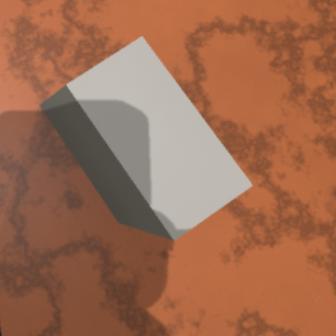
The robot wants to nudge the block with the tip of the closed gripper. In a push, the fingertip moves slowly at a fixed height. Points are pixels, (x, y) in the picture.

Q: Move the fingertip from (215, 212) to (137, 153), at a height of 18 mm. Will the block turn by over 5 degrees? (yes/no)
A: no
